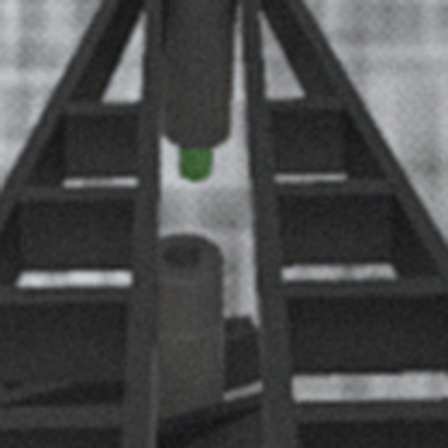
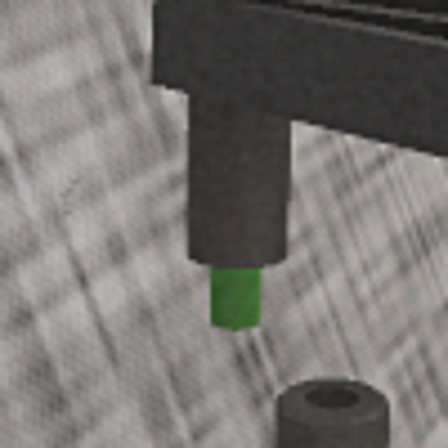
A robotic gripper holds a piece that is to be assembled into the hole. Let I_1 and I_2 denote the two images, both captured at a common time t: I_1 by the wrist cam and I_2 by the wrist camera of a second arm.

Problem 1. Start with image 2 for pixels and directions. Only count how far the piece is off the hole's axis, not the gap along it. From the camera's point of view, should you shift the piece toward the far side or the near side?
The near side

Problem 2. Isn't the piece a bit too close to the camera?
No

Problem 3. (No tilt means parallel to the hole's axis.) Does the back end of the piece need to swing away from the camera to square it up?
No

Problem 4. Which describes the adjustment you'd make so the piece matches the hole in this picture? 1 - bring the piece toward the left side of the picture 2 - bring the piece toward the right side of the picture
2

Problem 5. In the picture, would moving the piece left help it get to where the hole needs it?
No
